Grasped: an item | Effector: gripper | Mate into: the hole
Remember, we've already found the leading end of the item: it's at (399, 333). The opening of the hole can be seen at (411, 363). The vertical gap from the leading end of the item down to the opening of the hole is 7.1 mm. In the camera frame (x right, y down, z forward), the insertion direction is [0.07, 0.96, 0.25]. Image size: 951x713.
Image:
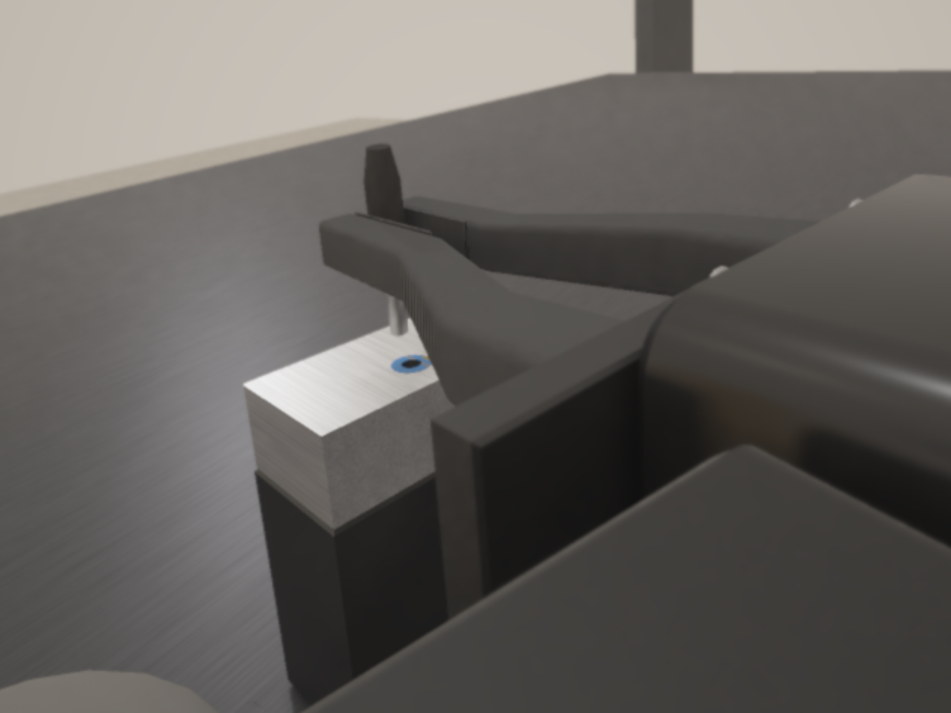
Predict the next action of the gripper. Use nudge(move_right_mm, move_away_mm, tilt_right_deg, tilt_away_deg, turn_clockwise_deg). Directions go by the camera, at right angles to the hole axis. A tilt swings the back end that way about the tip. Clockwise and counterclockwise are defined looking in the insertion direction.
nudge(1.9, -0.7, 1, 4, 0)
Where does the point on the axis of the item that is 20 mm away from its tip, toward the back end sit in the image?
(389, 248)
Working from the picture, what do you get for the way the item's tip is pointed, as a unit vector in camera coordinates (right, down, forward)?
[0.07, 0.94, 0.32]
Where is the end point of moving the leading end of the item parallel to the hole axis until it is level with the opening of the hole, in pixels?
(402, 363)
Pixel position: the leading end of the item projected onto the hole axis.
(408, 333)
